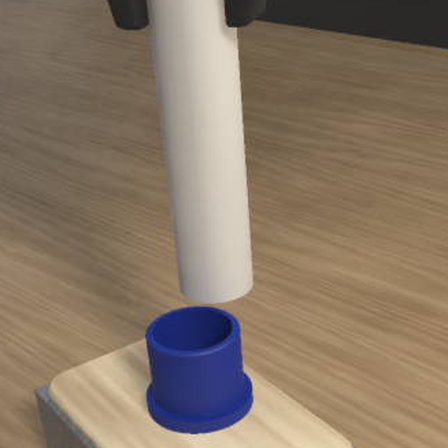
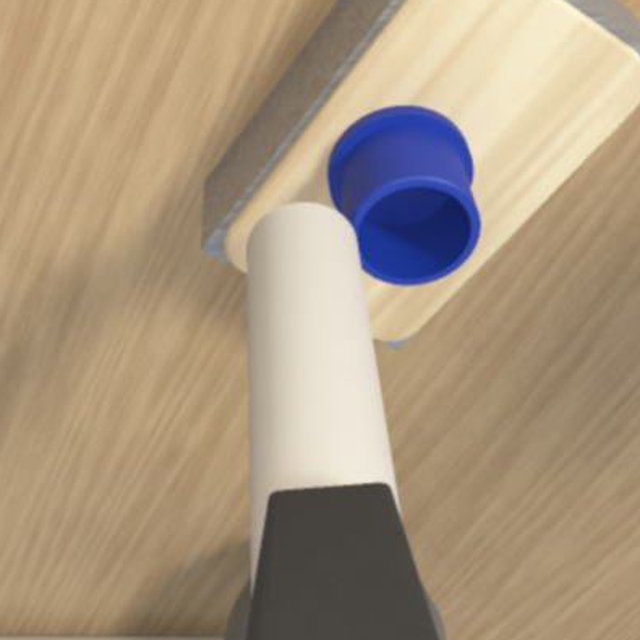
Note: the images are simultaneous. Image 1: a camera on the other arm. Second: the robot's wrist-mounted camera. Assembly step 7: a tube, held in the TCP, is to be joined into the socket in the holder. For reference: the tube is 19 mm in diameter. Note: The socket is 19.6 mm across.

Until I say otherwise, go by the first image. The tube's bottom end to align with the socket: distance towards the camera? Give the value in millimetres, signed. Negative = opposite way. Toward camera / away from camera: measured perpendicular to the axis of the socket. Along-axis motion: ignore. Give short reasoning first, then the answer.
The first image: tip at (216, 284), socket at (192, 329)
The second image: tip at (301, 248), socket at (414, 234)
Let g be the gap along the axis, d the offset away from the first image's camera, and s the offset to the right in the first image
s ≈ 7.0 mm
In the first image it looks 10.7 mm out along the axis: 0.86 g + 0.51 d - 0.01 s = 10.7
In the second image it looks -19.1 mm across the axis (right is positive): -0.98 d - 0.17 s = -19.1
Solving: g = 1.7 mm, d = 18.3 mm
Final answer: 18.3
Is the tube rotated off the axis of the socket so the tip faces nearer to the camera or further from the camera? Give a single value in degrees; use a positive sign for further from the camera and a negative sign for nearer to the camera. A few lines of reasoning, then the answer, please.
Tip at (216, 284)
50 mm back along its center line: (198, 91)
If it were straight, that would be at (198, 91)
The difference has a component of 0.0 px further from the camera
At about 1.32 px/mm, that's 0.0 / 1.32 = 0.0 mm
Its tail end leans asin(0.0 / 50) = 0° that way
Final answer: 0
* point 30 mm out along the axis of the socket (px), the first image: (179, 215)
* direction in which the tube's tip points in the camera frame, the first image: [0.10, 0.83, 0.55]
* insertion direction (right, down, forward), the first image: [0.10, 0.83, 0.55]
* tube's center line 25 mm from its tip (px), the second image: (310, 344)
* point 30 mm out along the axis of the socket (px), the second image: (441, 349)
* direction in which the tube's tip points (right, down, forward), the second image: [-0.01, -0.60, 0.80]
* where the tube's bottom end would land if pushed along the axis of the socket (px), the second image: (301, 243)
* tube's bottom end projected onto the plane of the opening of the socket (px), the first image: (216, 290)
